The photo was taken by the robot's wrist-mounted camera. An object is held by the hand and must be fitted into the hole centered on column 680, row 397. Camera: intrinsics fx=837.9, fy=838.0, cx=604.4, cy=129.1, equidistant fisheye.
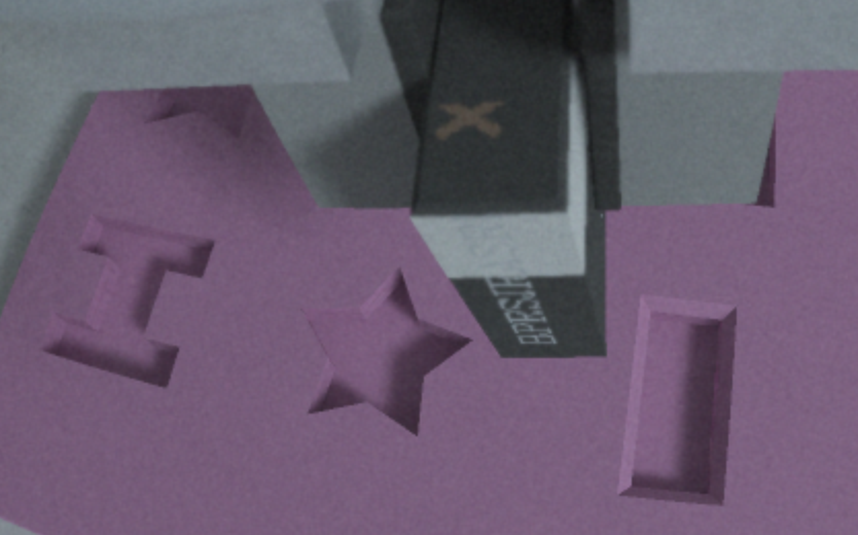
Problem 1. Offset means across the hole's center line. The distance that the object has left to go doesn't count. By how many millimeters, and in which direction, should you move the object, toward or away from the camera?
2.0 mm toward the camera
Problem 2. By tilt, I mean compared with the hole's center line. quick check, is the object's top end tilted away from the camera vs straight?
no
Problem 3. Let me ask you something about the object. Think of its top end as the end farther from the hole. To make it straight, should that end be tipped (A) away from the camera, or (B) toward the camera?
A
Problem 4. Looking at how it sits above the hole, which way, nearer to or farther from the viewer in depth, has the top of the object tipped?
Toward the viewer
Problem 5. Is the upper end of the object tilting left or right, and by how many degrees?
Left, 7.0 degrees
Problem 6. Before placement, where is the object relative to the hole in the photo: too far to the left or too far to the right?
It's too far to the left.
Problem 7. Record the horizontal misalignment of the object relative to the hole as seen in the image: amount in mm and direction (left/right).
20.5 mm left
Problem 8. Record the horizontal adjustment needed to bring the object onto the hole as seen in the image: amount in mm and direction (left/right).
20.5 mm right
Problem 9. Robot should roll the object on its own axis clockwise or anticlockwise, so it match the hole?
clockwise
